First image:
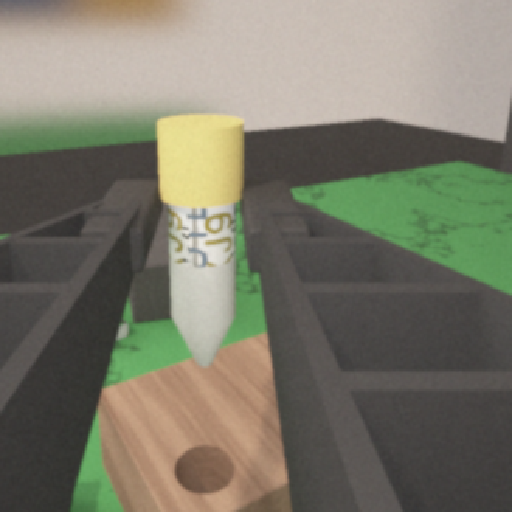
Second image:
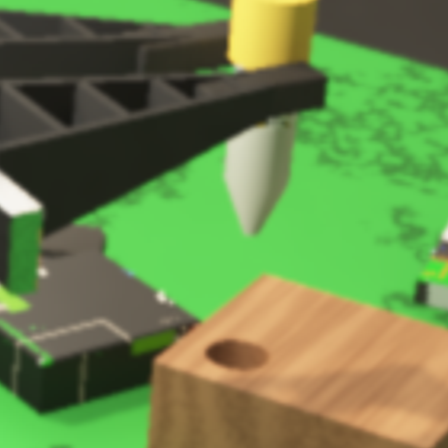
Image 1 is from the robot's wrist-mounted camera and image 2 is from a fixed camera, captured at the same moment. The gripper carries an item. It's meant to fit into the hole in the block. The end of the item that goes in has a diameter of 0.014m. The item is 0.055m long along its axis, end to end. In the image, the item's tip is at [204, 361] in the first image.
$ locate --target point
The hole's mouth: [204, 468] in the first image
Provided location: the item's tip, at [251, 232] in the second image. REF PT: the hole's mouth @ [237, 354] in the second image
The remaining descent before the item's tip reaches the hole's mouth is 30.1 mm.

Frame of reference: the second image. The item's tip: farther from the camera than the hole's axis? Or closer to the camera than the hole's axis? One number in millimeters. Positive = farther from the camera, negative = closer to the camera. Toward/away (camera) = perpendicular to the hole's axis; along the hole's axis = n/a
-0.2

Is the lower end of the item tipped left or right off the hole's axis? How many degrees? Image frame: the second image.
0°
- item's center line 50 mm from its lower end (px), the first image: [200, 145]
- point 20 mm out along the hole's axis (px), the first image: [203, 399]
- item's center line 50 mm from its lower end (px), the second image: [274, 10]
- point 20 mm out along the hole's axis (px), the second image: [246, 274]
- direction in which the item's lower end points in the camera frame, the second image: [-0.06, 0.85, 0.53]
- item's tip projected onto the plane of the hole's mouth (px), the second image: [237, 355]
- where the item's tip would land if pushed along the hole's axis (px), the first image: [205, 468]
